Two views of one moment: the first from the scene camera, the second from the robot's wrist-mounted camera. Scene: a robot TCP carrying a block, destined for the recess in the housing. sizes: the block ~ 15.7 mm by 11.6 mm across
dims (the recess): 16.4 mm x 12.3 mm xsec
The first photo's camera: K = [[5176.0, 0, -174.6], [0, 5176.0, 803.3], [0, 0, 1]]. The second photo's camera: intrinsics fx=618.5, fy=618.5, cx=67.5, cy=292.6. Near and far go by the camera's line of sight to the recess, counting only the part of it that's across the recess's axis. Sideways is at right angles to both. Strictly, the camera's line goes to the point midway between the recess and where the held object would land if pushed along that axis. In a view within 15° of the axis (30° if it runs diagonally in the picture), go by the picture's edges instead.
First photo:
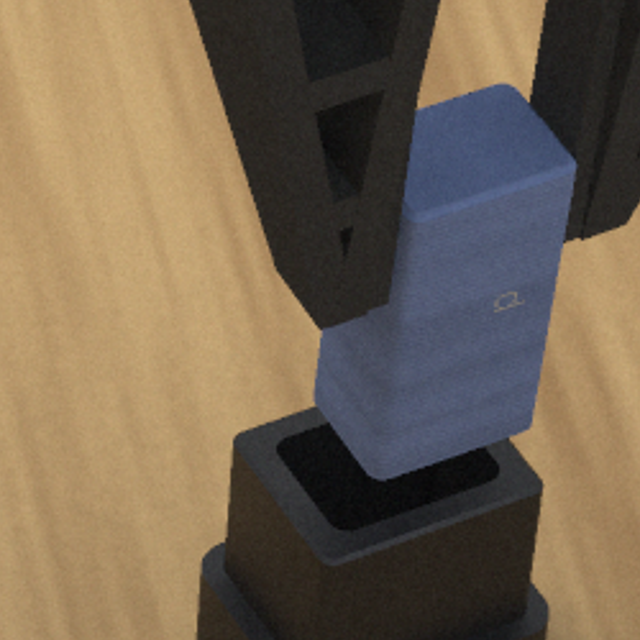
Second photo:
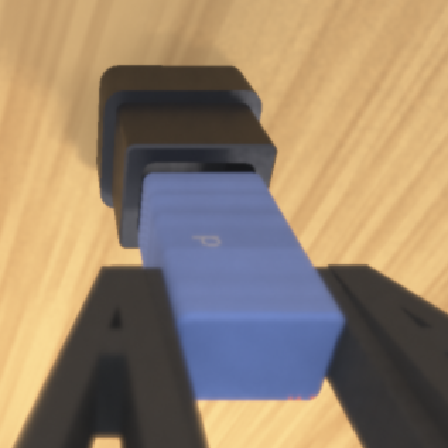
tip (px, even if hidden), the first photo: [421, 414]
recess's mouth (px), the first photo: [387, 459]
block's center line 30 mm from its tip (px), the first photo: [461, 152]
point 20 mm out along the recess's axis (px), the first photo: [405, 287]
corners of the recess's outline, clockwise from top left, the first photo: [269, 443], [435, 384], [507, 475], [338, 536]
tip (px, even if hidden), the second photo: [197, 210]
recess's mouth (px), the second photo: [194, 200]
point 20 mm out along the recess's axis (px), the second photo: [224, 282]
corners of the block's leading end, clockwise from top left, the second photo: [147, 175], [257, 175], [243, 243], [141, 242]
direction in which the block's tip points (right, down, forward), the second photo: [-0.01, -0.59, 0.81]
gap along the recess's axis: 0.0070 m
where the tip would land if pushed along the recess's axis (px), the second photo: [188, 185]
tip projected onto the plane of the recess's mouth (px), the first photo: [415, 473]
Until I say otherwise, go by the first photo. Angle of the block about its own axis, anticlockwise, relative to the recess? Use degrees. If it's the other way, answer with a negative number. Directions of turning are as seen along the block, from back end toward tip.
0
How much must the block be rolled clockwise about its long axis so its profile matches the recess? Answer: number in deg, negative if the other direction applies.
0
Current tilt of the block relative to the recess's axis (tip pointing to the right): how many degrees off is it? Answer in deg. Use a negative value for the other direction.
-2
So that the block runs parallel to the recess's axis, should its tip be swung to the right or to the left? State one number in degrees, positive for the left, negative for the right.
-2
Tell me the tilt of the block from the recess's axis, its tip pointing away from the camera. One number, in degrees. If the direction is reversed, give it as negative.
1
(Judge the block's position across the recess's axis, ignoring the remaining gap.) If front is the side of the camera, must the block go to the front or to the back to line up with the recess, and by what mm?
To the back, 1.4 mm.
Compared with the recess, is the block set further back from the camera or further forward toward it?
Further forward
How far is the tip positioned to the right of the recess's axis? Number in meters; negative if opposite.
0.0024
